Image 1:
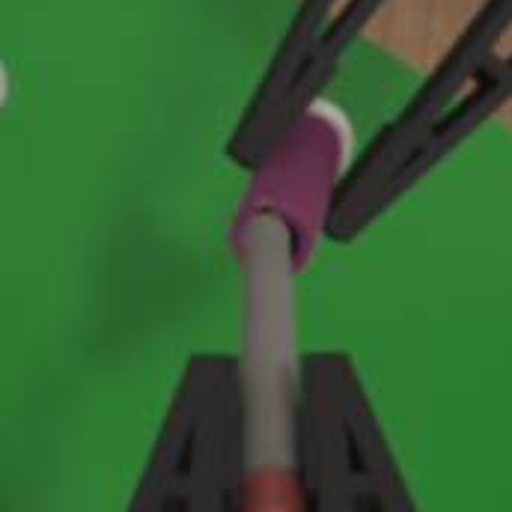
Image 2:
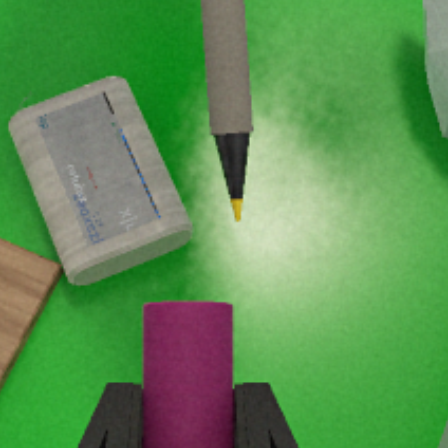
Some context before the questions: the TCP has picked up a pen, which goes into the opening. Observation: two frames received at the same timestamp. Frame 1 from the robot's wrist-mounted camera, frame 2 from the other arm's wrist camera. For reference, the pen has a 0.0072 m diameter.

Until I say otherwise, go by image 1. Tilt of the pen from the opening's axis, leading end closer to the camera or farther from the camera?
Farther
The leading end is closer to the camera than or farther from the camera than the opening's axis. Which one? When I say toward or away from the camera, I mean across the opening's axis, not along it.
Closer
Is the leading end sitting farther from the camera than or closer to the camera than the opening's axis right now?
Closer
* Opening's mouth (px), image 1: x=270, y=241
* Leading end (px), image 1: x=264, y=201
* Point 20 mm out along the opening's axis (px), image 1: x=250, y=299
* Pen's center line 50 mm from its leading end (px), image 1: x=267, y=336
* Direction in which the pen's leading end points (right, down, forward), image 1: [0.01, -0.25, 0.97]
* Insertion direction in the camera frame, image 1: [0.19, -0.36, 0.91]
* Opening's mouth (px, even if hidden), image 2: x=188, y=303
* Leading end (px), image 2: x=238, y=221
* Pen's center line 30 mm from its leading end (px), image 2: x=225, y=40
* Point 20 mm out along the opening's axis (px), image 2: x=188, y=190
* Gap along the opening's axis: 13 mm
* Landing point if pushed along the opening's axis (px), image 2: x=238, y=299
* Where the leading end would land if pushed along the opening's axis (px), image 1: x=277, y=168
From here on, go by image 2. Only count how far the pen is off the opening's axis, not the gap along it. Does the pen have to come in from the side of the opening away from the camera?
No
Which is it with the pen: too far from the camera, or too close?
Too close to the camera, 12 mm.
